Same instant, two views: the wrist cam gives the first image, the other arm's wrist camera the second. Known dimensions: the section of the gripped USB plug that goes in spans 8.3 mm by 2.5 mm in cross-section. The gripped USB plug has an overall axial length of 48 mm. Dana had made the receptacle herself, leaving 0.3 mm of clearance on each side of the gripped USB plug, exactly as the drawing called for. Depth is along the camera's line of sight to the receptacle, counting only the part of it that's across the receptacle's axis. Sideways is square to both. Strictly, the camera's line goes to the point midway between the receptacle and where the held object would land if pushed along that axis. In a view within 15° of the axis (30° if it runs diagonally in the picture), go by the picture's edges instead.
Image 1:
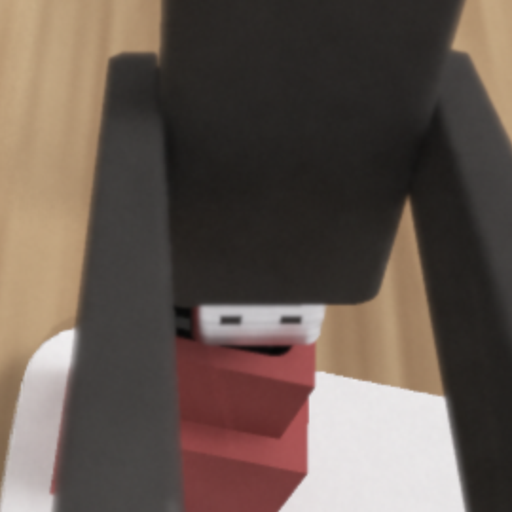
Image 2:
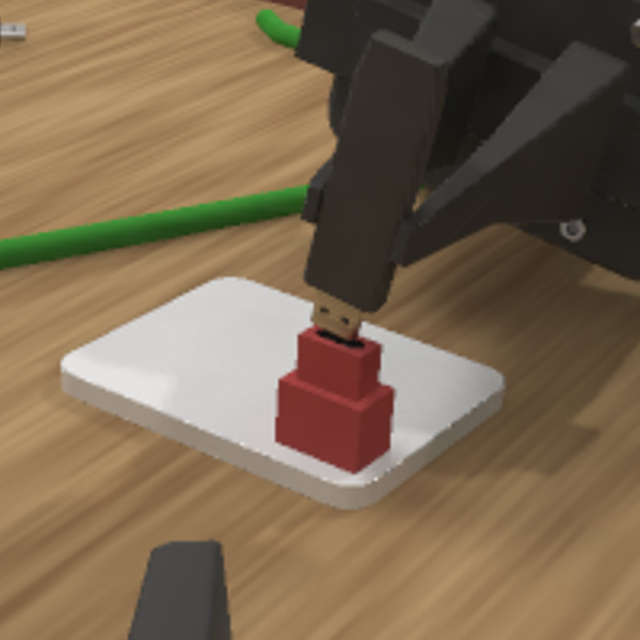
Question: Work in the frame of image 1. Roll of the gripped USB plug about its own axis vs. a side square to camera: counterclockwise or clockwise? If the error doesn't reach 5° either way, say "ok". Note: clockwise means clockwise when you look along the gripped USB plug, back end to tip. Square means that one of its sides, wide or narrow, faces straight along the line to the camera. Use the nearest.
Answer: counterclockwise
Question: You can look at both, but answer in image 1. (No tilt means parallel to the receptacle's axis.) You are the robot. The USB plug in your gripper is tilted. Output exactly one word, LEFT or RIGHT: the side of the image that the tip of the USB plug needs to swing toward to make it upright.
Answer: LEFT
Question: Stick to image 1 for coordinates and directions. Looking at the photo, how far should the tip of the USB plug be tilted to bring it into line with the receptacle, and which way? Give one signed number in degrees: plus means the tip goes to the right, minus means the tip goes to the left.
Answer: -10.0°
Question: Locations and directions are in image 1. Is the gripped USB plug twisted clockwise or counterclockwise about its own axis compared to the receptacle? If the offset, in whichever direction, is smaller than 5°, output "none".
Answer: counterclockwise
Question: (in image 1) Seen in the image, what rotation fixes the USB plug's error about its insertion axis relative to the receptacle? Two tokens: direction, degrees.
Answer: clockwise 7.3
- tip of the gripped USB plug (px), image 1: (254, 329)
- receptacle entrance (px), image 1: (226, 325)
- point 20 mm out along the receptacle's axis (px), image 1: (323, 141)
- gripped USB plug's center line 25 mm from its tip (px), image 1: (296, 69)
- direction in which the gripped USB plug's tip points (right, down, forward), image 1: [0.01, 0.68, 0.73]
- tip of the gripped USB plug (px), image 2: (333, 330)
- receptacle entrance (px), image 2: (340, 339)
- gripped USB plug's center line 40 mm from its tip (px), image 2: (396, 99)
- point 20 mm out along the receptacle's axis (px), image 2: (349, 220)
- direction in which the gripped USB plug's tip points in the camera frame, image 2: [-0.23, 0.76, 0.61]
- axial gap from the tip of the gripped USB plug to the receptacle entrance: 0.9 mm
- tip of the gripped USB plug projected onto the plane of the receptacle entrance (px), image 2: (333, 335)
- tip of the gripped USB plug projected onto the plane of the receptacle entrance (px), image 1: (250, 335)
